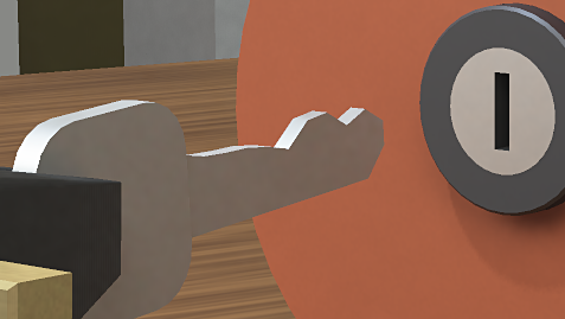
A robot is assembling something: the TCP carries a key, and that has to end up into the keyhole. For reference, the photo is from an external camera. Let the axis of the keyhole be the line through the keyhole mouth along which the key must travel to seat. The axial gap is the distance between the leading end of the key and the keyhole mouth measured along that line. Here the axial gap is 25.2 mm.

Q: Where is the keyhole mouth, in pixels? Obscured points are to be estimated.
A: [502, 111]
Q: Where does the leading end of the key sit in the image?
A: [376, 131]
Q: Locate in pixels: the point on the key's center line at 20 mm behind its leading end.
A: [255, 169]
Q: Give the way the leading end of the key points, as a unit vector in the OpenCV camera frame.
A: [0.56, -0.17, 0.81]
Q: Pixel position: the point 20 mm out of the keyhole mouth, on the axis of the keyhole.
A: [396, 133]
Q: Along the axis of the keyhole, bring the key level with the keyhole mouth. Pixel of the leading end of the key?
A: [510, 103]
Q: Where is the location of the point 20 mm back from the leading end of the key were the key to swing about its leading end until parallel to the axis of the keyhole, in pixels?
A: [254, 157]
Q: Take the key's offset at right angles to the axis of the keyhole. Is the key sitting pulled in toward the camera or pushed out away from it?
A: Pulled in toward the camera, 1 mm.
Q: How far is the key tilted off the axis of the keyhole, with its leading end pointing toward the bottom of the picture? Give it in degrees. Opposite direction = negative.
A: -4
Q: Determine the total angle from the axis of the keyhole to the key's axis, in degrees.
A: 4
